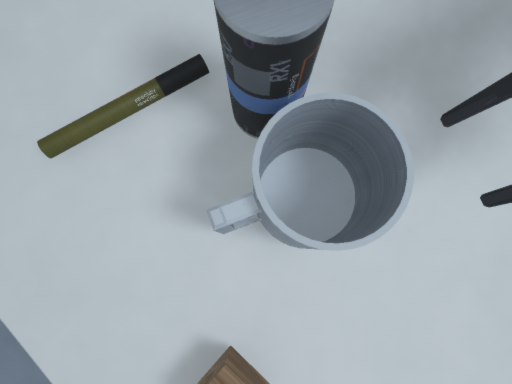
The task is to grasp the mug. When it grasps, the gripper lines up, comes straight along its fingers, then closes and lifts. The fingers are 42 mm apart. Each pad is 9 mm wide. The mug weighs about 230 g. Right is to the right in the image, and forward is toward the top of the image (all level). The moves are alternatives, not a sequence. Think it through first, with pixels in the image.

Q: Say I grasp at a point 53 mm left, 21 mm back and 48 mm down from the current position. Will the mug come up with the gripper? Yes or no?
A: Open fingertips: (334, 179) and (359, 236)
Their height above the table: 28 mm
Way in: a finger hits the mug at (377, 157).
Answer: No

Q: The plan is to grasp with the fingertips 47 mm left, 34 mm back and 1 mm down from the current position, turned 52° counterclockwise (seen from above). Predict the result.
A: Open fingertips: (343, 210) and (418, 232)
Their height above the table: 75 mm
Way in: clear.
The fingers overlap it by 34 mm from their tips.
Width at the pads: 8 mm
Once gripped, the pads press on it about 15° from head-on.
Weight: about 230 g
Center of mass: (306, 190)
The pads can hold that.
Answer: It's held firmly, and lifts cleanly.
